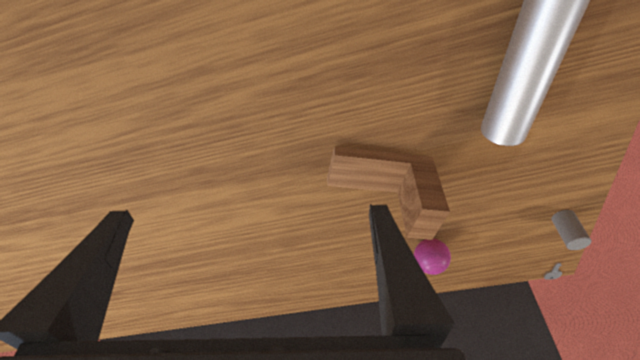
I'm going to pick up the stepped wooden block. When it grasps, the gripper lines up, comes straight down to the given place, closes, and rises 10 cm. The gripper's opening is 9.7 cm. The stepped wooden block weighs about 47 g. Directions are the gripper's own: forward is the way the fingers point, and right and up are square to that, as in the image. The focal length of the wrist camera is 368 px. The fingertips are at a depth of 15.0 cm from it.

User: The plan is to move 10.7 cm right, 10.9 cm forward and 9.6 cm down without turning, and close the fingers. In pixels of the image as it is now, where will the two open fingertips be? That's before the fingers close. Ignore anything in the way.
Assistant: [358, 177] and [480, 174]

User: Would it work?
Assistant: No.

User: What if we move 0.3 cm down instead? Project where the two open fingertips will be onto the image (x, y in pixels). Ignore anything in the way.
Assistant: [133, 218] and [368, 213]

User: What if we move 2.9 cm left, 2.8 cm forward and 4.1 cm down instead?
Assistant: [125, 220] and [304, 216]

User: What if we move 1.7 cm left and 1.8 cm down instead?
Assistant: [108, 240] and [327, 235]

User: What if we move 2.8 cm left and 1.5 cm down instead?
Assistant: [80, 237] and [302, 232]
